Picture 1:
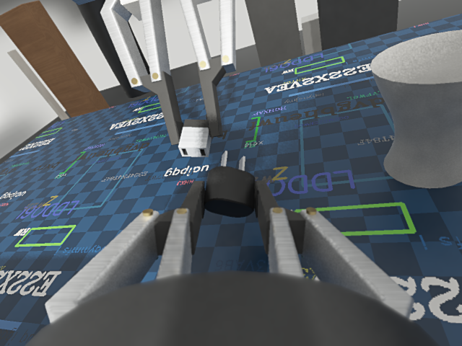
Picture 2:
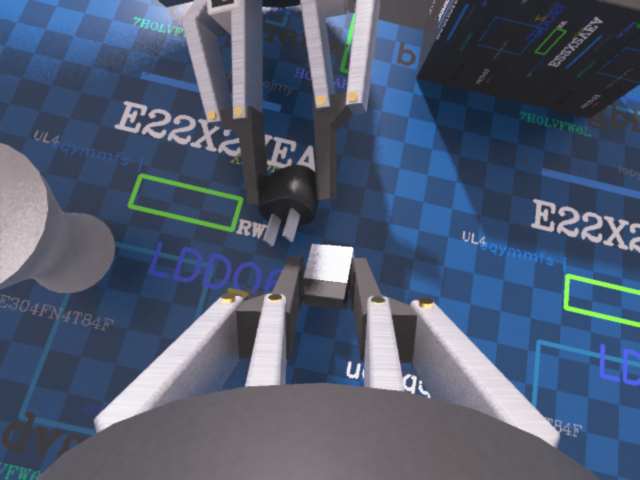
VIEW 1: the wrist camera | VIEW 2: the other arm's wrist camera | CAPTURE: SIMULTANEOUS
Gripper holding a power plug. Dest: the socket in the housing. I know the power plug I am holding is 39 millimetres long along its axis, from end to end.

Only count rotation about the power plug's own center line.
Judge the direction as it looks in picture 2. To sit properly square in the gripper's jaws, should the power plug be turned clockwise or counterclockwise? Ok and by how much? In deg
22° clockwise
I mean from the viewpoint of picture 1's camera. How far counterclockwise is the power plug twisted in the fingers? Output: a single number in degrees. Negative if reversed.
-22
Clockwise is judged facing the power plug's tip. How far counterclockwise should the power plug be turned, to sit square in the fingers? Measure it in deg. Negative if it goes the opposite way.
-22
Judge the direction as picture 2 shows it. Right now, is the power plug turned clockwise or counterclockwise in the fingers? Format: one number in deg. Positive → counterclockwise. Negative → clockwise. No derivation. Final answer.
22
